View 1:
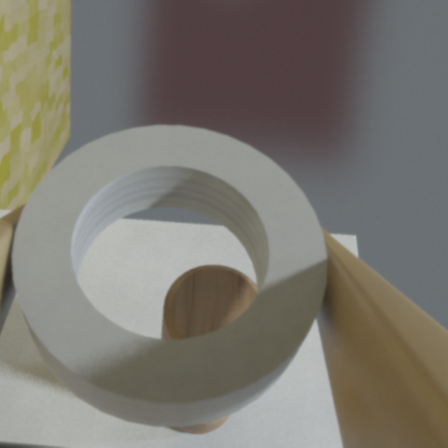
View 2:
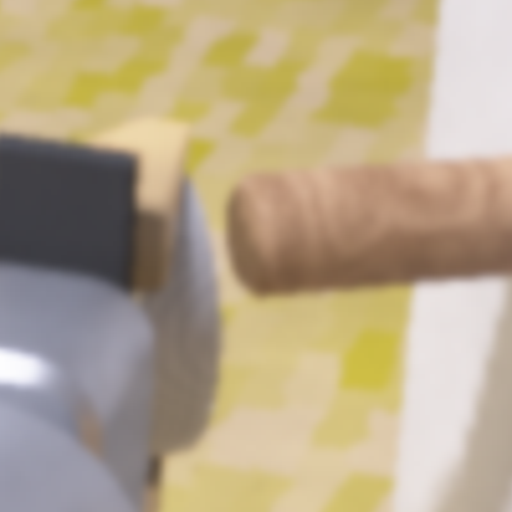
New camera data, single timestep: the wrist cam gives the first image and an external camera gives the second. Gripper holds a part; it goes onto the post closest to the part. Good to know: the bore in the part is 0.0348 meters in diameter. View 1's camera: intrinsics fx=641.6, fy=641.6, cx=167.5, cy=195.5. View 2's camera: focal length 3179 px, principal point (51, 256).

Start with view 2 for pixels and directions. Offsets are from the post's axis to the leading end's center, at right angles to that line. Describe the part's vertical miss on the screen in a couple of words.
Too far down
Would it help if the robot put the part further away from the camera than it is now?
No
